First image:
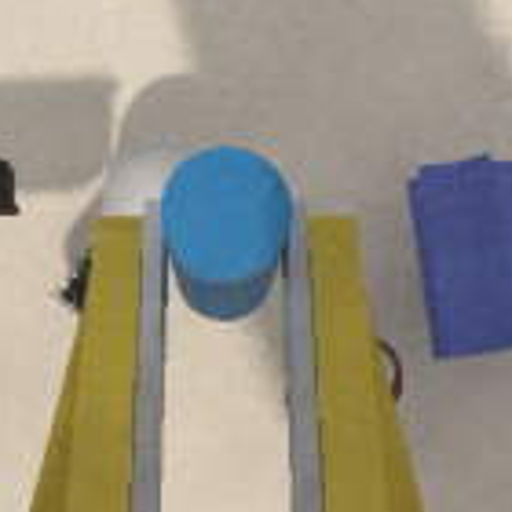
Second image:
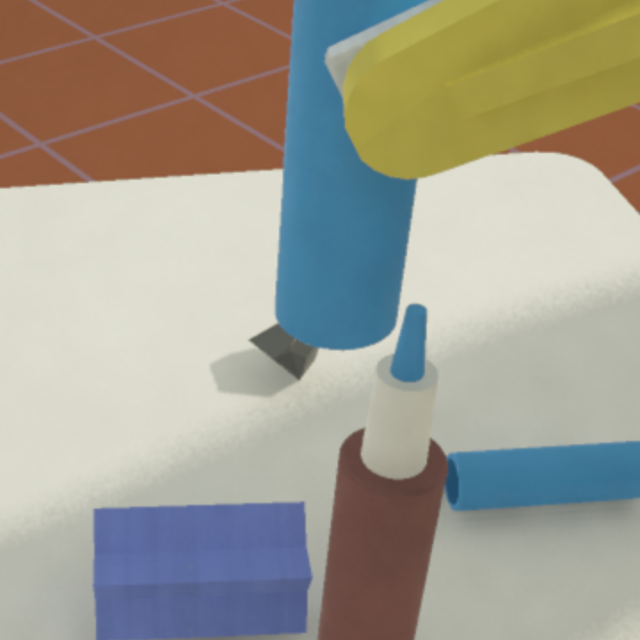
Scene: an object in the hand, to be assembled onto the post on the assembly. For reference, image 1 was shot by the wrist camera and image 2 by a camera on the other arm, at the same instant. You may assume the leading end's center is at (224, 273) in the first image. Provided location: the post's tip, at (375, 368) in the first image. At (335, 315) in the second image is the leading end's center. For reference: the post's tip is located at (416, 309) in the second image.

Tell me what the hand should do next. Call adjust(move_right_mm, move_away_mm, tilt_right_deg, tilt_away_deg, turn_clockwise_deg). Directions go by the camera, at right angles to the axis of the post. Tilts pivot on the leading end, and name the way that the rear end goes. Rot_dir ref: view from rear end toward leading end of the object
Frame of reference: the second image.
adjust(8.5, 21.2, 0, 0, 0)
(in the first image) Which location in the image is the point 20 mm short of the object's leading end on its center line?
(225, 247)
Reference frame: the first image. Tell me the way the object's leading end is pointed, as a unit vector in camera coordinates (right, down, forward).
[0.00, 0.29, 0.96]
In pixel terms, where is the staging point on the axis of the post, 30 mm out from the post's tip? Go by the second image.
(454, 69)
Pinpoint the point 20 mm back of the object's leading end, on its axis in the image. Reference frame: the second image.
(354, 129)
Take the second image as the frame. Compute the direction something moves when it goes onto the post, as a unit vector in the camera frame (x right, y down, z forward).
[-0.04, 0.78, 0.62]
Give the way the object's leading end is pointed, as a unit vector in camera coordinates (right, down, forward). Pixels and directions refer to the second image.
[-0.04, 0.78, 0.62]
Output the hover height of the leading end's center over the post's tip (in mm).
12.6
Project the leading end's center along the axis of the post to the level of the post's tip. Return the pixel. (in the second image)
(325, 413)
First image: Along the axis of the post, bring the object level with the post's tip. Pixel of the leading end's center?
(224, 286)
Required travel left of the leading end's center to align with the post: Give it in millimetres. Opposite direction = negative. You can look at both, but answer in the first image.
-19.9
